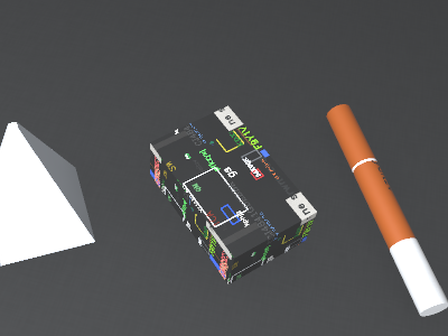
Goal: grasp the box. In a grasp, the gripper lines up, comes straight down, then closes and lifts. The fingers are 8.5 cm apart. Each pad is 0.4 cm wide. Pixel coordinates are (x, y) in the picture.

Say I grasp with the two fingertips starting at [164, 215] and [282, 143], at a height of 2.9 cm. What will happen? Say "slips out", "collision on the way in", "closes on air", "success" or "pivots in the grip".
success
